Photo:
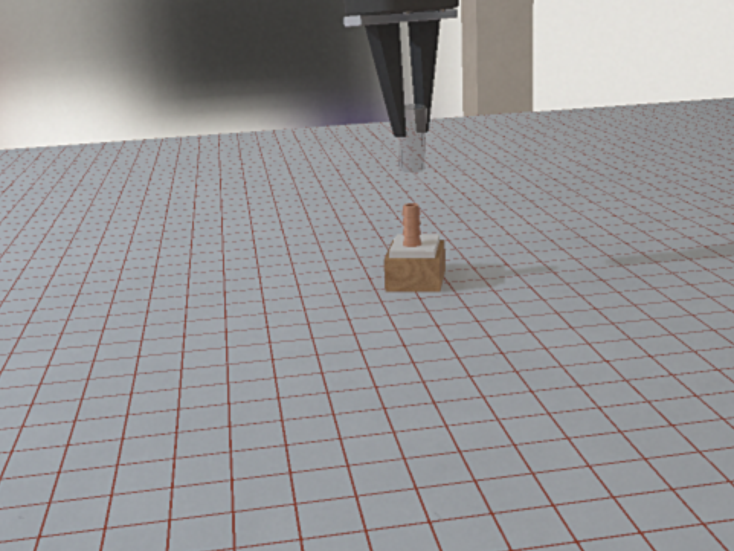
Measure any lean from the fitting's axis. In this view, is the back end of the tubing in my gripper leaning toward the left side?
No
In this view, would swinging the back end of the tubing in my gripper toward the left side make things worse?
No
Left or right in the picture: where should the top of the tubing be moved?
Left
